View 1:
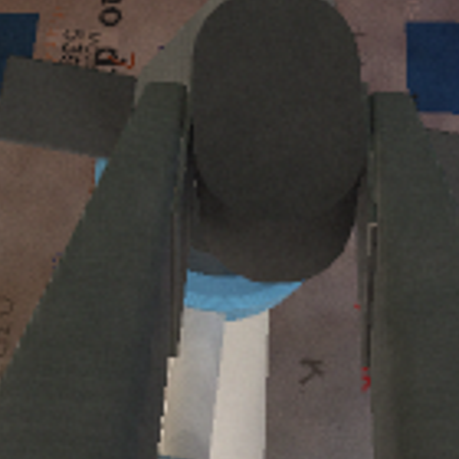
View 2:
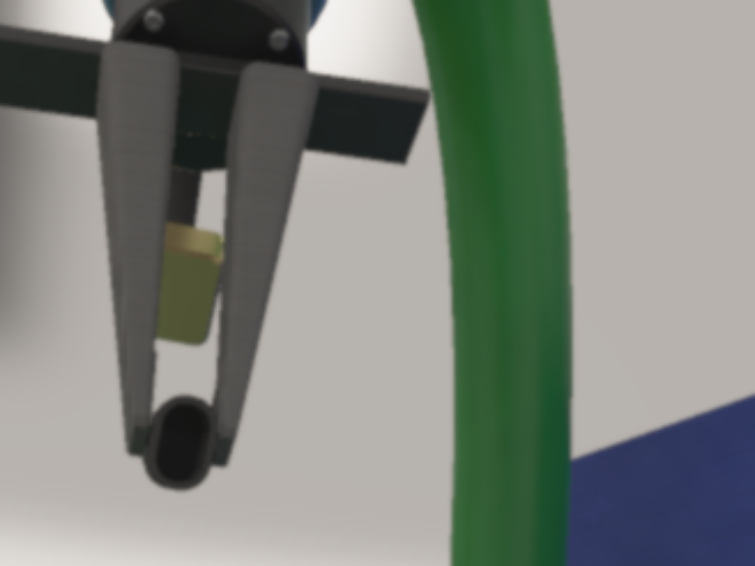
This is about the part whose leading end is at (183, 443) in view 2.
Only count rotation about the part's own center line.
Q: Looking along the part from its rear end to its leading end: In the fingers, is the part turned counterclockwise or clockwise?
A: counterclockwise
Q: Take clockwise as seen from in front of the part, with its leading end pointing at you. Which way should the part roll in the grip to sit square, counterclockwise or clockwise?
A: counterclockwise
